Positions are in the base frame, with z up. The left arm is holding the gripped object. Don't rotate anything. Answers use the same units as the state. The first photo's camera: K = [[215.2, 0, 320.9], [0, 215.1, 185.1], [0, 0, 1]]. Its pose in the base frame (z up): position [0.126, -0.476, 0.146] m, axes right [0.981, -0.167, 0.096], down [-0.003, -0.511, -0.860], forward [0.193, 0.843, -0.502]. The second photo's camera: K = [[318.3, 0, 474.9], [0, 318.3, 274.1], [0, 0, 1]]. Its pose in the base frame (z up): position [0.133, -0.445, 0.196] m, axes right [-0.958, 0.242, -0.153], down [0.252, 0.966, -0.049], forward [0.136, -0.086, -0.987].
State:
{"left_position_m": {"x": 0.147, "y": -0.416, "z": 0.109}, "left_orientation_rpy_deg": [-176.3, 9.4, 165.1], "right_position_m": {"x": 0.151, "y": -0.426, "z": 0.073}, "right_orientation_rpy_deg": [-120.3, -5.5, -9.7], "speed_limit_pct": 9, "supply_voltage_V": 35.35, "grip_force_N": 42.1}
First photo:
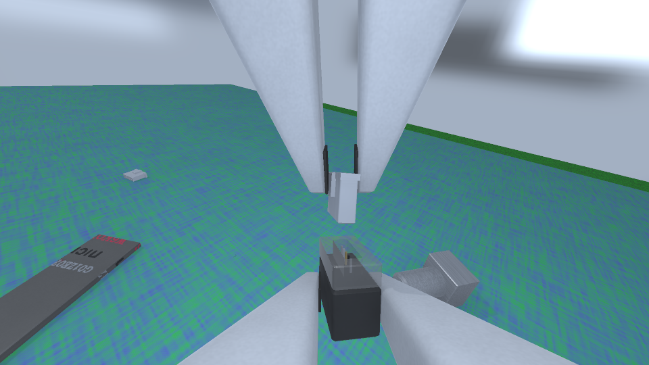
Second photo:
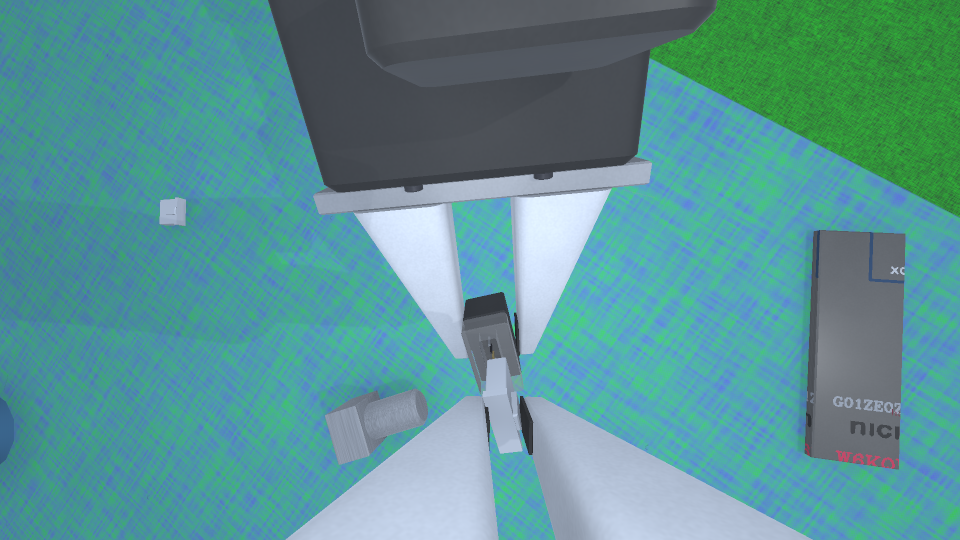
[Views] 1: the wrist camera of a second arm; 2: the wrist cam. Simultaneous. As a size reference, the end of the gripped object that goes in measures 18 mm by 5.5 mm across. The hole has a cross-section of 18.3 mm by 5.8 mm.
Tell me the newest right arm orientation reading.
[-120.3, -5.5, -9.7]
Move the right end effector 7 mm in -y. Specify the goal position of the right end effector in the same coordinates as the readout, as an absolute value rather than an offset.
{"x": 0.151, "y": -0.433, "z": 0.073}
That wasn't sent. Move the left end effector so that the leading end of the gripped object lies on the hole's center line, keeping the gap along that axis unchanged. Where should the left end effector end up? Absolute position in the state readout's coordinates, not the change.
{"x": 0.150, "y": -0.415, "z": 0.109}
